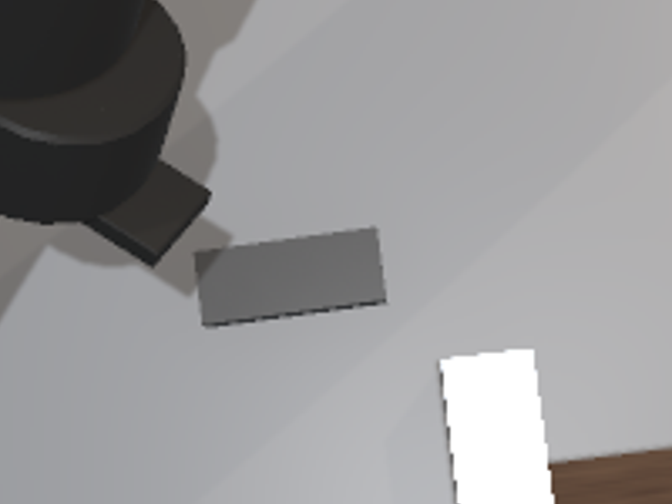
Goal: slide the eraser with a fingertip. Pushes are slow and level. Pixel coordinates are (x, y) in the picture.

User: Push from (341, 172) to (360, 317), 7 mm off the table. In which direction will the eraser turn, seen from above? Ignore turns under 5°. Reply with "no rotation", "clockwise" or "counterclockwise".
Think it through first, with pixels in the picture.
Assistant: In the picture, it goes mostly down.
The center of mass is at (291, 277).
The push's line passes right of the center of mass.
Pushing down, right of the center of mass, turns it clockwise.
Answer: clockwise
